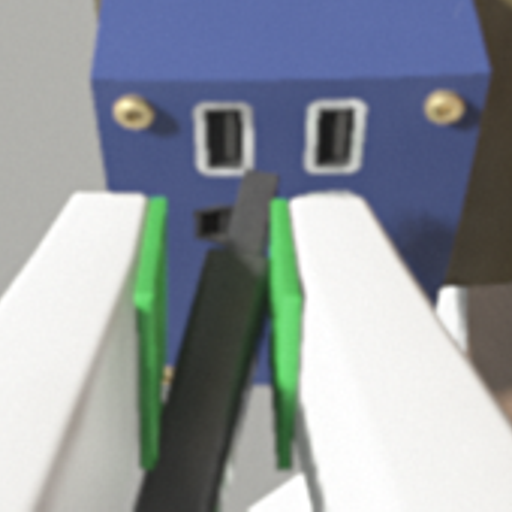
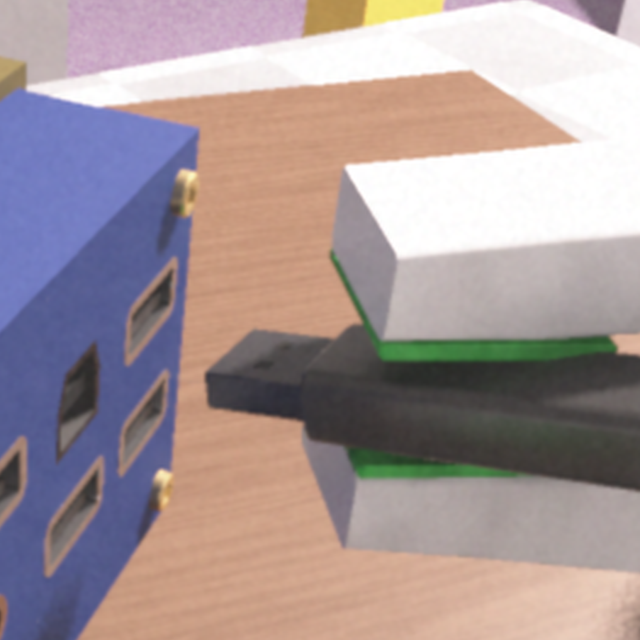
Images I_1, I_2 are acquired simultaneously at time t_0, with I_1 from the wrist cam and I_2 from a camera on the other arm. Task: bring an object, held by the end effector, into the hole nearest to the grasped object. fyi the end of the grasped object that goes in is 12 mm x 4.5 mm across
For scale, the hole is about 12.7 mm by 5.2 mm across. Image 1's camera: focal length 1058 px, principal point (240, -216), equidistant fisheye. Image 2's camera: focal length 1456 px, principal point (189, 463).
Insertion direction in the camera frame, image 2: [-0.93, -0.26, 0.24]

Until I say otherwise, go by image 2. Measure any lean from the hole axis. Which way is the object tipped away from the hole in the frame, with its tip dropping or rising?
dropping

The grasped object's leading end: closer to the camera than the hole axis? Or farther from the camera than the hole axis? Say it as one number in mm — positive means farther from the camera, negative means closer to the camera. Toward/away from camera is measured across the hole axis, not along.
+2.8

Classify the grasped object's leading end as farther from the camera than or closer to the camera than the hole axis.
Farther
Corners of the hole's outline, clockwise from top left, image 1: (203, 108), (243, 108), (243, 168), (206, 169)
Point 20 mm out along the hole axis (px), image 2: (324, 354)
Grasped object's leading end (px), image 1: (261, 193)
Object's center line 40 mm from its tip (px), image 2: (590, 415)

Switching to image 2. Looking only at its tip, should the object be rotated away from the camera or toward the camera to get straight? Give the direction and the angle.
Toward the camera, 14°

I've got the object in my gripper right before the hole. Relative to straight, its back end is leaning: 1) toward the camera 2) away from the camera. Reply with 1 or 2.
1
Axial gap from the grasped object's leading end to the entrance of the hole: 9.6 mm

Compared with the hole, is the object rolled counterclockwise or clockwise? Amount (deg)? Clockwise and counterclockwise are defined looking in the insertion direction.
Clockwise, 2°

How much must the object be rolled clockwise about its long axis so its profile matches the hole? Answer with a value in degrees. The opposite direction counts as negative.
-2
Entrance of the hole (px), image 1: (224, 139)
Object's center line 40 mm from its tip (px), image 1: (185, 486)
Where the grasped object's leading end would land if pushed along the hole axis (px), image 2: (149, 346)
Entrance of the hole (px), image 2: (151, 310)
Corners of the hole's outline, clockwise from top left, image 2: (173, 265), (170, 305), (128, 357), (130, 315)

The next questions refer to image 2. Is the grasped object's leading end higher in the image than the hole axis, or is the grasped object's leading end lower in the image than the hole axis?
Lower

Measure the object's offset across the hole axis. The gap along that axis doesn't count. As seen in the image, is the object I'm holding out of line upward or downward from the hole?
downward
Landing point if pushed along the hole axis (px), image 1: (260, 138)
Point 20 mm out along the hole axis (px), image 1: (222, 260)
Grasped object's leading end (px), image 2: (230, 367)

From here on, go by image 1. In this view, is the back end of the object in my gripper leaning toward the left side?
Yes

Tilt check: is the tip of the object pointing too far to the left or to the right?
right

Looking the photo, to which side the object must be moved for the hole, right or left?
Left

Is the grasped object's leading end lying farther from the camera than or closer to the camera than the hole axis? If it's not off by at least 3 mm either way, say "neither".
neither
